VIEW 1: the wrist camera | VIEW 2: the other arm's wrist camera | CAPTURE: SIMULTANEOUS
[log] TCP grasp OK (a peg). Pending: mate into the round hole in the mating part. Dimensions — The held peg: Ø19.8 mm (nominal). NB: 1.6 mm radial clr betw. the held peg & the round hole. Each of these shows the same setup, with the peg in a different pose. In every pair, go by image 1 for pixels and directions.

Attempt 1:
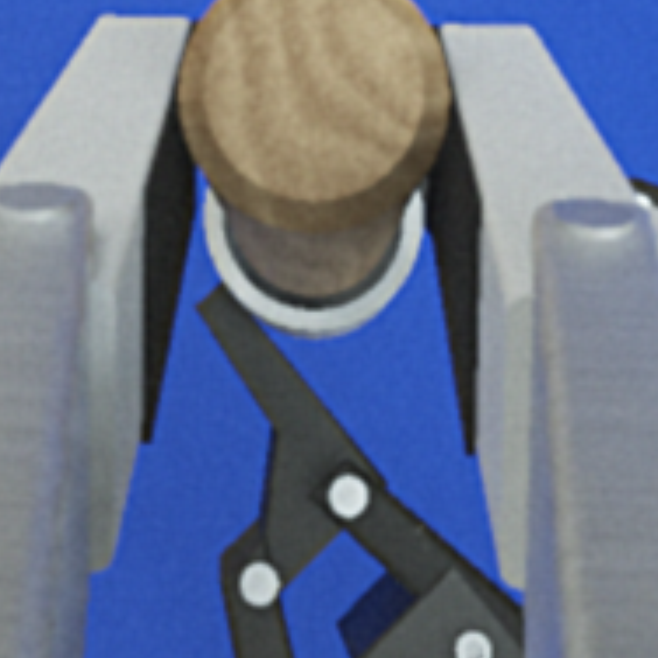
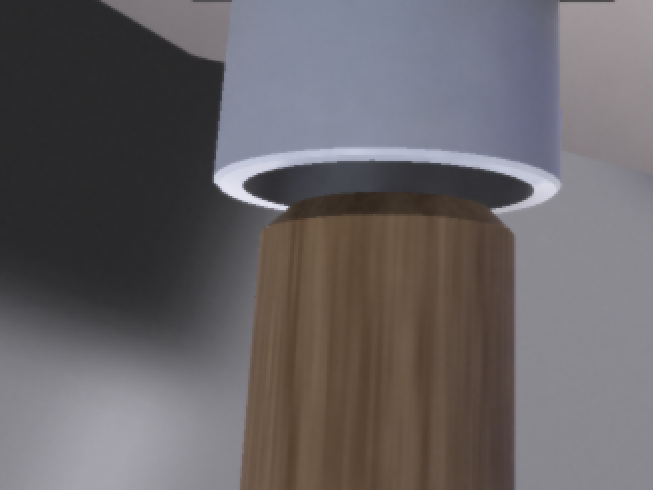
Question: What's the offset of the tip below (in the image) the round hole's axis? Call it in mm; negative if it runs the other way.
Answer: 0.0

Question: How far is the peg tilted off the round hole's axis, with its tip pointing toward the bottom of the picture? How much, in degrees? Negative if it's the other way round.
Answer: 0
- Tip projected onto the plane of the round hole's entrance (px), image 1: [312, 213]

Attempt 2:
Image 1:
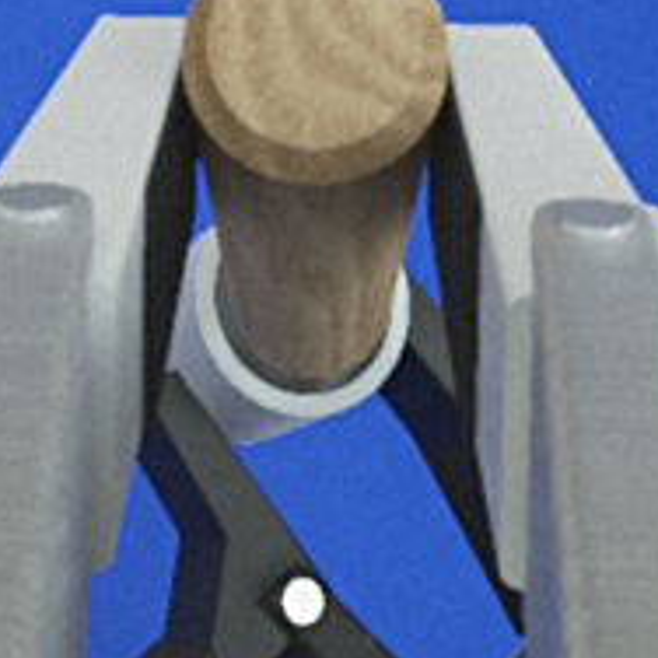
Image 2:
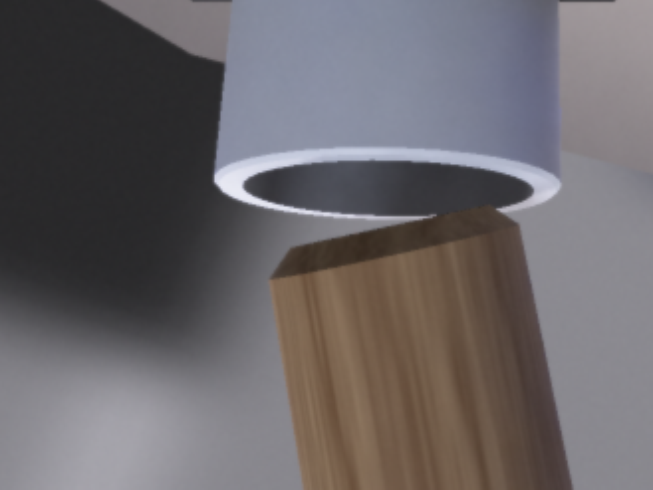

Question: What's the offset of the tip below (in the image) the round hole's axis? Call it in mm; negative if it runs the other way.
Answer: 0.3

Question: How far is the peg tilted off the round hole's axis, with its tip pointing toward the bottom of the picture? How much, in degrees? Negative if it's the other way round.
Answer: 1
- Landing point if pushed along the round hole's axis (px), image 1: [304, 298]
